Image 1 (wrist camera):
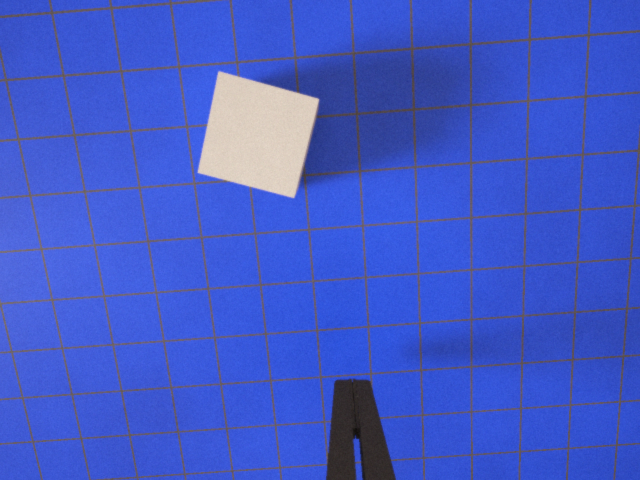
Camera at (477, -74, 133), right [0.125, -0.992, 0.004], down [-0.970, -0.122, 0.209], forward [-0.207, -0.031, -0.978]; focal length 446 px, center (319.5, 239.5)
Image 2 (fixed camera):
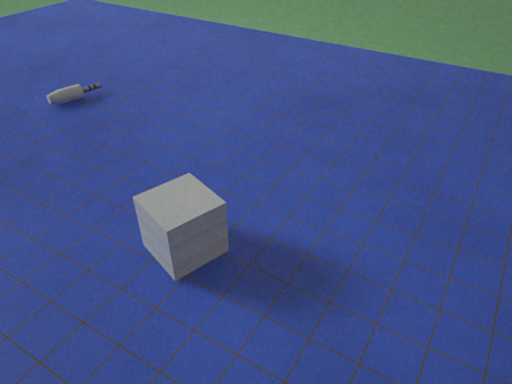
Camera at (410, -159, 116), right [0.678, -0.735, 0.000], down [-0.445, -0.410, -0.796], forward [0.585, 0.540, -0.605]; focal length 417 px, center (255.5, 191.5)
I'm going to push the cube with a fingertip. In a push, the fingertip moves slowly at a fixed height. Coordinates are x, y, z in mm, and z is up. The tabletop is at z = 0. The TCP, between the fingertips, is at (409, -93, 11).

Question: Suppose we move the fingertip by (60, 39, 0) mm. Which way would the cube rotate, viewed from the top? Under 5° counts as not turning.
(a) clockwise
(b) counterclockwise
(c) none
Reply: a
